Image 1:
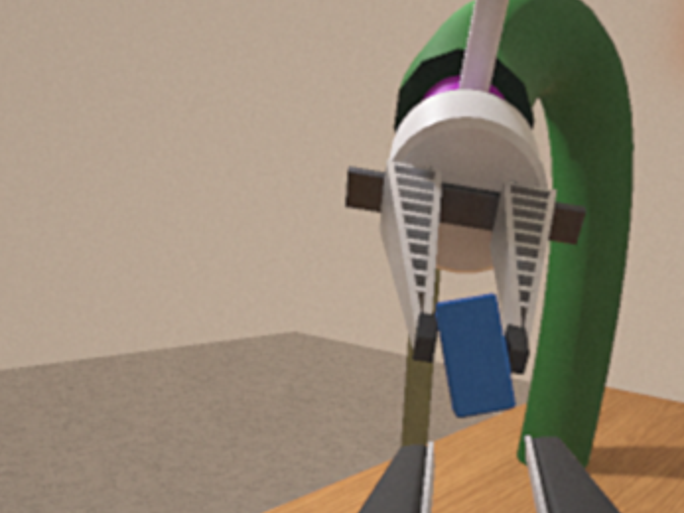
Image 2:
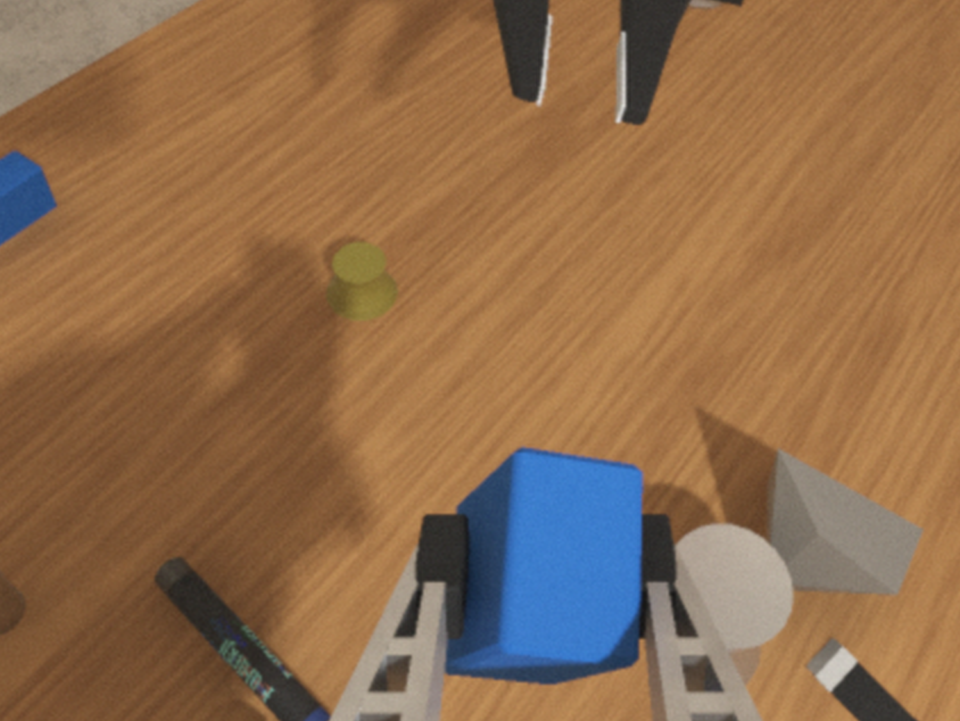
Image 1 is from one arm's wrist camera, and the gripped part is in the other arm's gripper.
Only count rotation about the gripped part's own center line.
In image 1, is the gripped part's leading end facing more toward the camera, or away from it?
Toward
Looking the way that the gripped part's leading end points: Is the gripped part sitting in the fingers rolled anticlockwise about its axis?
No
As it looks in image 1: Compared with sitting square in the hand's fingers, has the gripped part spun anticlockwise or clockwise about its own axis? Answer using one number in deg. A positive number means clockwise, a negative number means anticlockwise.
-18
